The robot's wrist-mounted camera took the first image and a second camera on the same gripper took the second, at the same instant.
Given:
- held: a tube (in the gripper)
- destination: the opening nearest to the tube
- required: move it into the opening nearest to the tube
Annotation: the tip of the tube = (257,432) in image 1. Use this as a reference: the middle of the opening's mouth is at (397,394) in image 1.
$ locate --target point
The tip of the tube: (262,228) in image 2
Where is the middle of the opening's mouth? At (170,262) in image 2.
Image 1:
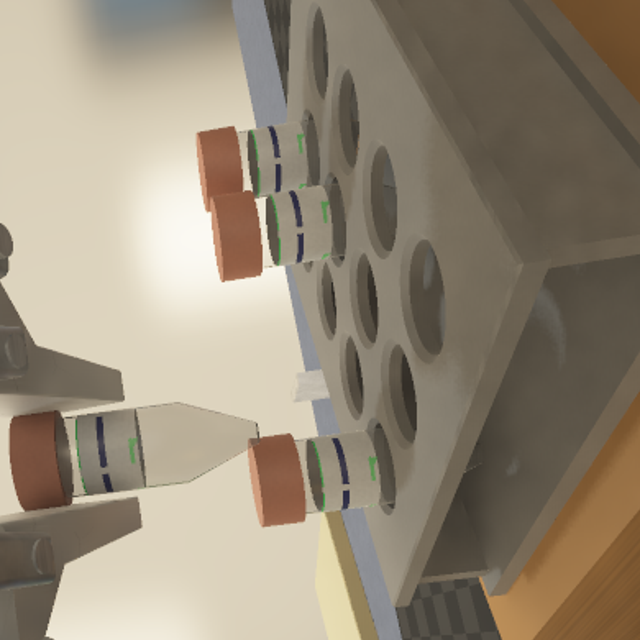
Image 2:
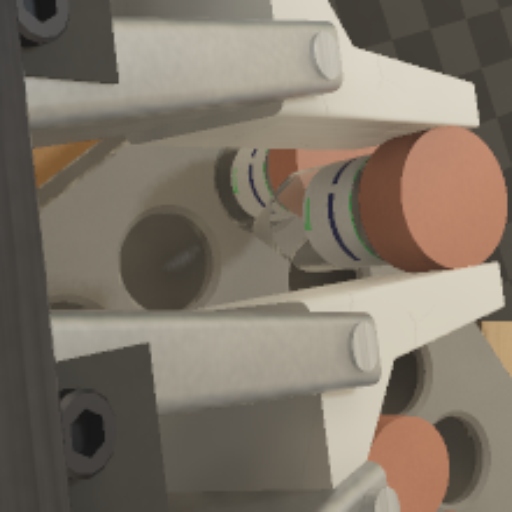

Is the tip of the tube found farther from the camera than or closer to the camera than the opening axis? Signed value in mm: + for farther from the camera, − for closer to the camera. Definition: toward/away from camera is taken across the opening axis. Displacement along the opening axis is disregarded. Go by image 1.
+2.9
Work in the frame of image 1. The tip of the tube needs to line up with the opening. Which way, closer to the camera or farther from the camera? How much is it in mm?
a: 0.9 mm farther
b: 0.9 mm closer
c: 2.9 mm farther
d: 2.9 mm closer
d
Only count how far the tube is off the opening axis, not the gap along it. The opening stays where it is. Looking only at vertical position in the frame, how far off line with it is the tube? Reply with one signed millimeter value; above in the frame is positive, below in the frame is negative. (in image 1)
-3.1 mm
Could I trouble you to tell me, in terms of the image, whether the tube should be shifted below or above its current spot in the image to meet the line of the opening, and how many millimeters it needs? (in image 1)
Above, 3.1 mm
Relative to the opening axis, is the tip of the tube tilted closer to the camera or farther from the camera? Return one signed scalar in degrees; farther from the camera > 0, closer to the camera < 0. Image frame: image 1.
0
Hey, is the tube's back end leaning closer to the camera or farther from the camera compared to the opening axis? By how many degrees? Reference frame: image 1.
0 degrees
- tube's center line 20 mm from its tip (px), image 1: (144,447)
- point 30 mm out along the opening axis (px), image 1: (219,419)
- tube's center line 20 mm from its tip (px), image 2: (343,215)
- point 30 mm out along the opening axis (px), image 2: (272,246)
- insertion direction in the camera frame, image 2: [-0.66, 0.14, 0.73]
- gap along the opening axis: 23.5 mm
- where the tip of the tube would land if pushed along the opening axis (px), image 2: (185,242)
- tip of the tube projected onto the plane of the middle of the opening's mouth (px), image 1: (395,413)
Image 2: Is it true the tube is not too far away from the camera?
No
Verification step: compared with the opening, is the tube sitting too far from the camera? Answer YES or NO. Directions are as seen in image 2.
YES
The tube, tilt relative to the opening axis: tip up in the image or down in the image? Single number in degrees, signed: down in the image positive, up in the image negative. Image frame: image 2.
0
